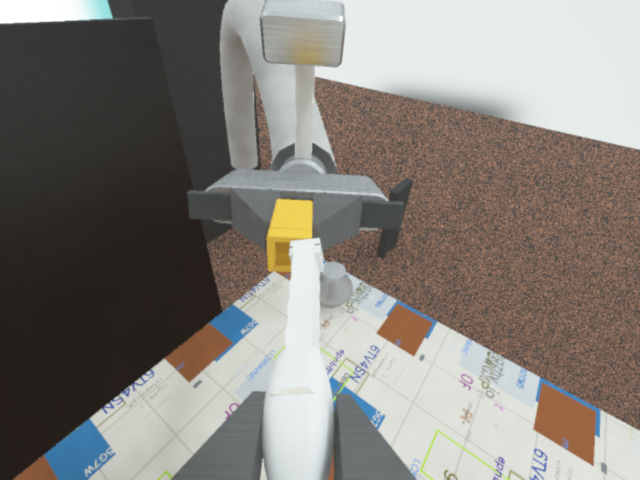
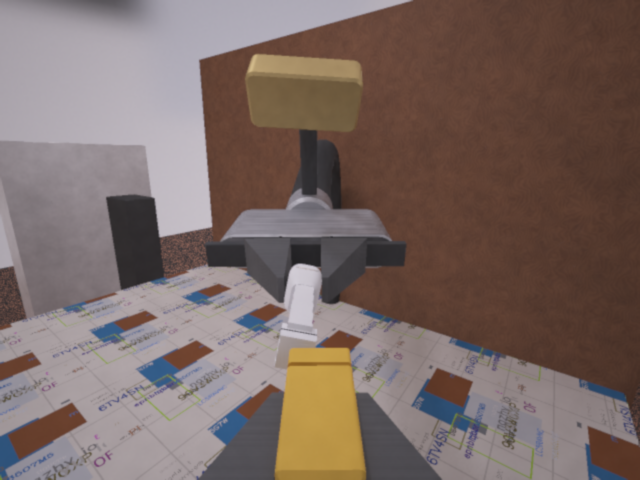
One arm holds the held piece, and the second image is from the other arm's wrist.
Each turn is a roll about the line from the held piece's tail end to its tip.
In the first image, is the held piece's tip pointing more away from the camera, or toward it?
Away
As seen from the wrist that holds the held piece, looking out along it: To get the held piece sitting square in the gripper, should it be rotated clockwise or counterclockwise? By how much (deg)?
12 degrees clockwise
